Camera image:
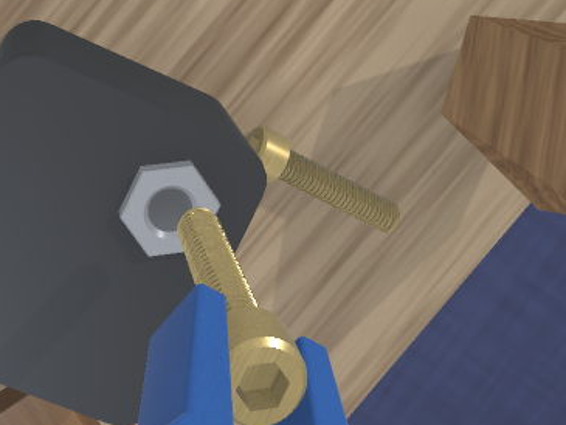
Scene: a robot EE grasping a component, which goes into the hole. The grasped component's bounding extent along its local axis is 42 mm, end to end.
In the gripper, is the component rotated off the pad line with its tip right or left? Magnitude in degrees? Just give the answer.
0 degrees

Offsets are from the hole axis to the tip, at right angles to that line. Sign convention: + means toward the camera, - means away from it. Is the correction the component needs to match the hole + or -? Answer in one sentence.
The correction is -.

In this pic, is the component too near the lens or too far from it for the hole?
Too near

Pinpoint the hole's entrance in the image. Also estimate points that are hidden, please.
(171, 212)

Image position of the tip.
(198, 226)

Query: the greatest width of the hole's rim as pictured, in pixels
46 px

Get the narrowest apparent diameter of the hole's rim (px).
43 px

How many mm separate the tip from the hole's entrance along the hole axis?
15 mm

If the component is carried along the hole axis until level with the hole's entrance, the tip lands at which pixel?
(183, 191)

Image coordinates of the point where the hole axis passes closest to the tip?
(183, 249)
